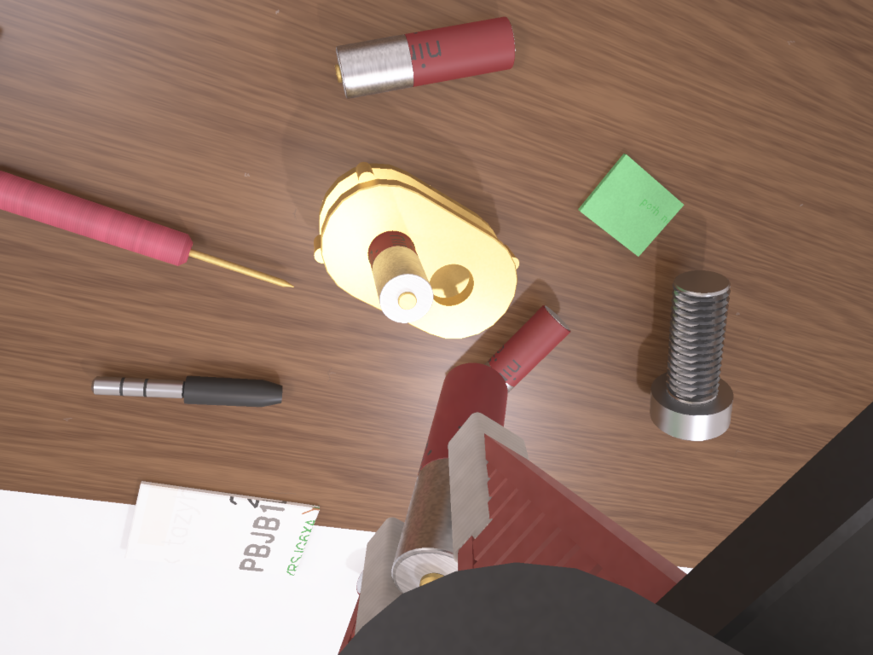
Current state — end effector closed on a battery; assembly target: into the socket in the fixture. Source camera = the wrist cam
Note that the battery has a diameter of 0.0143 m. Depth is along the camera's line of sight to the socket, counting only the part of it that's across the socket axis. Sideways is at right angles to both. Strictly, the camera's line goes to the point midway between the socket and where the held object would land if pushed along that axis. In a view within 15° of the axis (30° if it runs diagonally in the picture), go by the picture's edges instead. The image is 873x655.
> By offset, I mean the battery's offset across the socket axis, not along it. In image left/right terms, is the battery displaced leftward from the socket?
Yes
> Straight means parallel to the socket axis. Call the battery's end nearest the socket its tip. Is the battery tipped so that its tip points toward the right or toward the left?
Its tip points toward the right.
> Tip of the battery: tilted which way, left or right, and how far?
19.4° to the right
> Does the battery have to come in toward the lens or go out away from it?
out
